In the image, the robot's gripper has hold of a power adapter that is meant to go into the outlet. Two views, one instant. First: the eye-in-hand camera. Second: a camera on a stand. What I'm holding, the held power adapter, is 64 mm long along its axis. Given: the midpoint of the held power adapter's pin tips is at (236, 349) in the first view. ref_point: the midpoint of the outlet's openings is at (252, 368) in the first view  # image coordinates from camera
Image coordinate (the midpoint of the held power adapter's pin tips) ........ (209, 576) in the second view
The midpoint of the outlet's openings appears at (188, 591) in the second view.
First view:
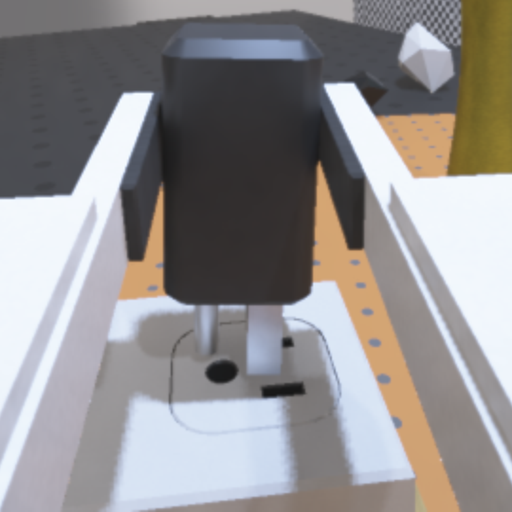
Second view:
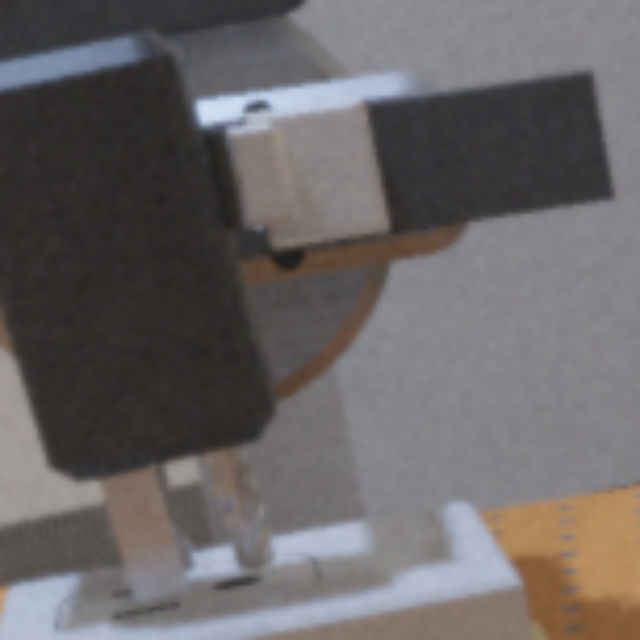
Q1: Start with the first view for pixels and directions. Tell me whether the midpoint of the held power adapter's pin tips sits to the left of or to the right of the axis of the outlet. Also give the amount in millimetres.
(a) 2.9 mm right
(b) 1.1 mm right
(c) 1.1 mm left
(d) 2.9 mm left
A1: d

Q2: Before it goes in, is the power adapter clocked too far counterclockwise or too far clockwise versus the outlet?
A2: clockwise

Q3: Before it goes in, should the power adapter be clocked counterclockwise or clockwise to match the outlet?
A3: counterclockwise

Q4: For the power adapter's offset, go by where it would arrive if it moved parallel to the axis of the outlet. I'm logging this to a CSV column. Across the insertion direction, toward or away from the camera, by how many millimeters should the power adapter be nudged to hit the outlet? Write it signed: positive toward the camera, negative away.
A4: 3.0

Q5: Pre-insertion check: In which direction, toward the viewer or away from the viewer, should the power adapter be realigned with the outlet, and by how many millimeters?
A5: Toward the viewer, 3.0 mm

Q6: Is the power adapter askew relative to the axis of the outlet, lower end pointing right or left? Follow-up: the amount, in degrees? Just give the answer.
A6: Left, 4 deg

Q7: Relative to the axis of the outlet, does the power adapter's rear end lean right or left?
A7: Right

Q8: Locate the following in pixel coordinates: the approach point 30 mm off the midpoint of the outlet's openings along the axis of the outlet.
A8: (244, 225)

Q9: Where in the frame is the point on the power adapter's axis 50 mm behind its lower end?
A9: (240, 105)

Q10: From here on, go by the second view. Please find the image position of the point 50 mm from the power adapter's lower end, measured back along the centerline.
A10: (89, 169)

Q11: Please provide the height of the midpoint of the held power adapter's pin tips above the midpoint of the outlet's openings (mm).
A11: 2.0 mm

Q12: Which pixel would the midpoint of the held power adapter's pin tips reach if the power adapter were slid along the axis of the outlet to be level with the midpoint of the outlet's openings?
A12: (212, 592)

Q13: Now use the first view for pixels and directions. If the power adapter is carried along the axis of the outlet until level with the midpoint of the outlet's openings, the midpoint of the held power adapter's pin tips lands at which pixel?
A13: (236, 358)

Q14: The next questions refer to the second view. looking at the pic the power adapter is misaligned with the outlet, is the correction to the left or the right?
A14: to the left
